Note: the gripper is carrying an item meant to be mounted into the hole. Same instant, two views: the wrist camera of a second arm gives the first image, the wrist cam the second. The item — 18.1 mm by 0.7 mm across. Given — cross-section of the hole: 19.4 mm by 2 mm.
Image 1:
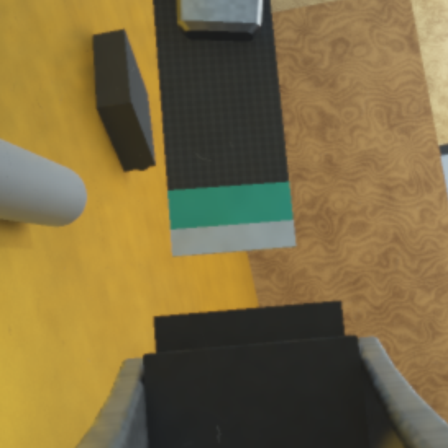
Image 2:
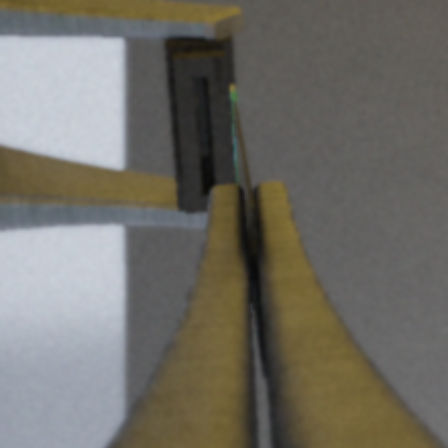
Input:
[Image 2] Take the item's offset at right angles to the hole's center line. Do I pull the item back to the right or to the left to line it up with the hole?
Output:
left
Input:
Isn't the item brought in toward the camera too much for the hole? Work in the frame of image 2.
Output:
Yes
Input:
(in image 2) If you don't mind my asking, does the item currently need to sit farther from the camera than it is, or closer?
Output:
farther
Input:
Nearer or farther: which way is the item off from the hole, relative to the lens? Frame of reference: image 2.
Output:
Nearer
